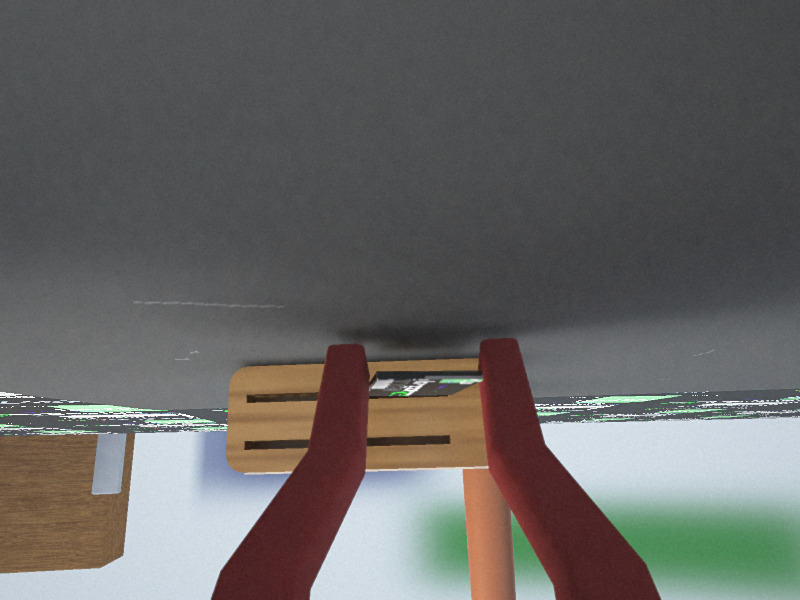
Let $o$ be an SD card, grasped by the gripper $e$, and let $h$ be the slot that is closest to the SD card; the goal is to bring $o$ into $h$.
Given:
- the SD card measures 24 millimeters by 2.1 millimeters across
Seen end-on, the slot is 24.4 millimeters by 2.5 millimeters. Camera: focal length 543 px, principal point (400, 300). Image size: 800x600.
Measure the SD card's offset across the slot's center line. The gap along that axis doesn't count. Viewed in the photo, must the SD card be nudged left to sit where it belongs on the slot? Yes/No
Yes
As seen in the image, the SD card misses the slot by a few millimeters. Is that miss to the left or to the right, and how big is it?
To the right, 1.2 mm
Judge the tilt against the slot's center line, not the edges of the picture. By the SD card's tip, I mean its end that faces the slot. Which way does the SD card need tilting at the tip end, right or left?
Right
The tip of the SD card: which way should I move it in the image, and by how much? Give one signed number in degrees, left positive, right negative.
-11°
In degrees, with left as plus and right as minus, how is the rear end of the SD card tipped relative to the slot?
-11°
